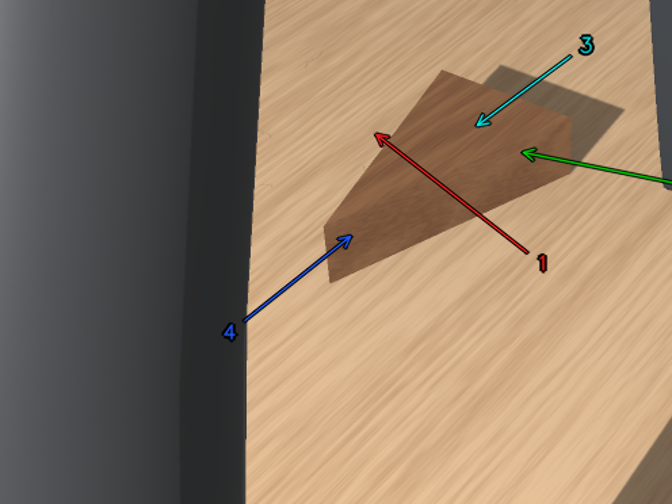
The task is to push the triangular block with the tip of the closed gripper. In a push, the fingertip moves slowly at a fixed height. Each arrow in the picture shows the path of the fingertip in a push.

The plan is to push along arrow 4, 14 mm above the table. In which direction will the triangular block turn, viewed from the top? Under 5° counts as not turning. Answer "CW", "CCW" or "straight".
straight
